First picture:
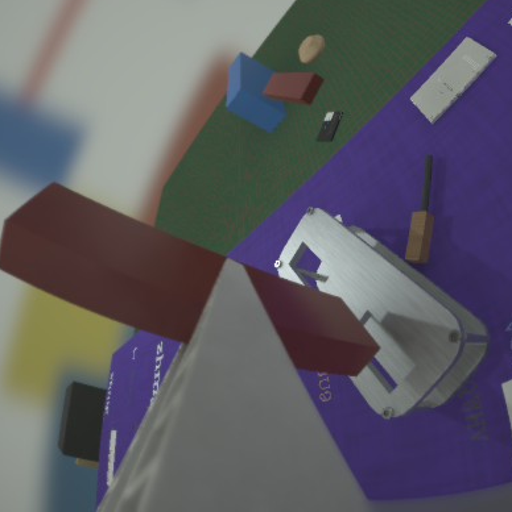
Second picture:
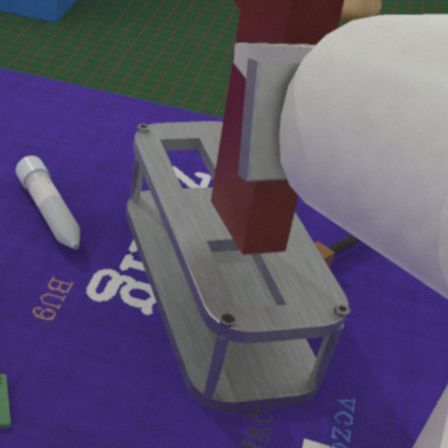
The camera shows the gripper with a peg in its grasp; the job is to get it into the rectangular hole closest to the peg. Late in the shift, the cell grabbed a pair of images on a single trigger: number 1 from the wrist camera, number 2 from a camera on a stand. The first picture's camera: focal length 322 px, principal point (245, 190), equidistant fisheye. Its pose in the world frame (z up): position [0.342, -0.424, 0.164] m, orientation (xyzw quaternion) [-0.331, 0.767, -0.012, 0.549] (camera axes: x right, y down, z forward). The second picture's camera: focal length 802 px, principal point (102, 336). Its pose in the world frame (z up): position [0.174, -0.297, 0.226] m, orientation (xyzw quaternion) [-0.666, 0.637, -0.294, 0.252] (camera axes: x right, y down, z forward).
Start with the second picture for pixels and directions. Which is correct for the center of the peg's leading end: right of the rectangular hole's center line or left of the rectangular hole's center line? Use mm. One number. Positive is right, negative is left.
-3.4
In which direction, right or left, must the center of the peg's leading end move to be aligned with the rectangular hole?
right
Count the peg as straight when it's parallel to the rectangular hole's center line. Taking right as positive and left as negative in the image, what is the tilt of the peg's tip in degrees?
2°
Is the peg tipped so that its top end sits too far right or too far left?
left
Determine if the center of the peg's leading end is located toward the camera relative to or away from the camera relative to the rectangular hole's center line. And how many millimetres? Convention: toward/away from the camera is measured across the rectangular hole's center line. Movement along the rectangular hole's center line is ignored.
7.5 mm away
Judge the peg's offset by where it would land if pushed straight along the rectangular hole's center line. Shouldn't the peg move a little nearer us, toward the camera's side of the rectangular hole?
Yes
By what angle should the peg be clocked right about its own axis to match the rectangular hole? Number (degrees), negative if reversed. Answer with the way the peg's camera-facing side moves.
0
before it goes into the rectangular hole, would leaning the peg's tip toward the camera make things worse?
yes
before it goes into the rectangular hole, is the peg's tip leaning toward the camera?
yes
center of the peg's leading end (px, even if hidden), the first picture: (350, 335)
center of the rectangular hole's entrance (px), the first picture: (378, 350)
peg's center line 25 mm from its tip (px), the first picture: (305, 324)
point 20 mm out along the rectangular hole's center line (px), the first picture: (349, 347)
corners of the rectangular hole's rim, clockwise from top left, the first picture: (367, 309), (417, 363), (389, 394), (345, 338)
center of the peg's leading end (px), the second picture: (246, 228)
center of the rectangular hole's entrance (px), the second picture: (244, 271)
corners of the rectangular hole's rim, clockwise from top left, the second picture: (206, 240), (251, 237), (286, 304), (237, 308)
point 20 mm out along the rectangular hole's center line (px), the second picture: (256, 227)
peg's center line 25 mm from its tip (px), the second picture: (258, 164)
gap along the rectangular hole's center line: 13.4 mm
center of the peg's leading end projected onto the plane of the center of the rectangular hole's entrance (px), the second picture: (238, 257)
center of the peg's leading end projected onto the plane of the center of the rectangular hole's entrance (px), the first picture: (369, 338)
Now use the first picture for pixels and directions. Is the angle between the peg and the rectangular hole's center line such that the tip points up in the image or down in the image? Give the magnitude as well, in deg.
3° down
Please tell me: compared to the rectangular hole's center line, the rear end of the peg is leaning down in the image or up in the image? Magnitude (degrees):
3° up
